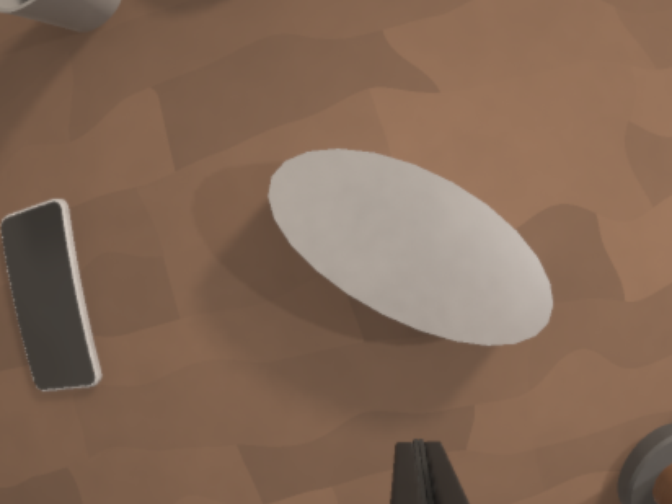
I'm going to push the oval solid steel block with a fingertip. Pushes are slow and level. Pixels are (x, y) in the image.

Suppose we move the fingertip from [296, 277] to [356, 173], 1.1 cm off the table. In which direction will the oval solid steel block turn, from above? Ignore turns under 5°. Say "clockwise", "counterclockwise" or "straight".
clockwise
